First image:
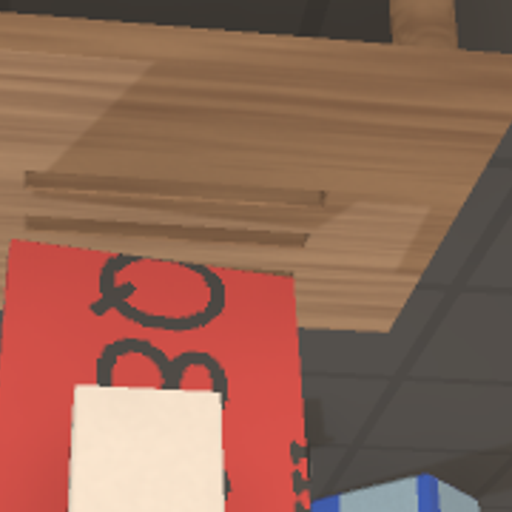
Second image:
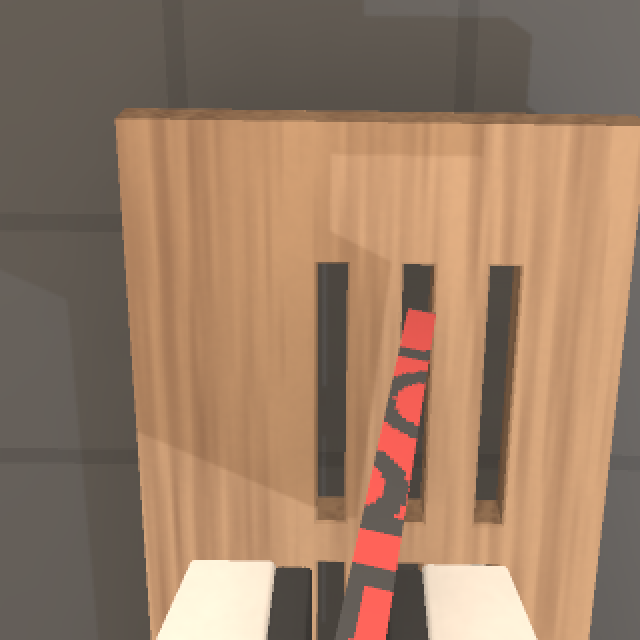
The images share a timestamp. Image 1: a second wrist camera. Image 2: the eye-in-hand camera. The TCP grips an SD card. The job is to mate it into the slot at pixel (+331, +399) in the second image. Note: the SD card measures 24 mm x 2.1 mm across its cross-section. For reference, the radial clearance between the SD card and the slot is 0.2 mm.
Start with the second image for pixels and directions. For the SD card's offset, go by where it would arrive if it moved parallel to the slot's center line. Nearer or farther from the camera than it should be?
farther
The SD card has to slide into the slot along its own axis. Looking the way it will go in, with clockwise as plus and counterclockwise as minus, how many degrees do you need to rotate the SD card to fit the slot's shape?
-6.6°
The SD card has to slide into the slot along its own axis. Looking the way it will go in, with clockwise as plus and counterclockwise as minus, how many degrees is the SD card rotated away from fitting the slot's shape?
+6.6°
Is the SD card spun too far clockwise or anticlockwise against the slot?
clockwise
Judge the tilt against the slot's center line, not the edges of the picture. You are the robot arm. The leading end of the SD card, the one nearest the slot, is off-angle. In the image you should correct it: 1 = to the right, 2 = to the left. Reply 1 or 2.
2
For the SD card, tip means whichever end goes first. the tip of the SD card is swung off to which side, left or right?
right
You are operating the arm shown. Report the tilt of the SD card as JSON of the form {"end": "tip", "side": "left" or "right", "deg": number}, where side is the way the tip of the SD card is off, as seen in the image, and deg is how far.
{"end": "tip", "side": "right", "deg": 8.8}
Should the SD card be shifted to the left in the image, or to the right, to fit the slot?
It should be shifted to the left.
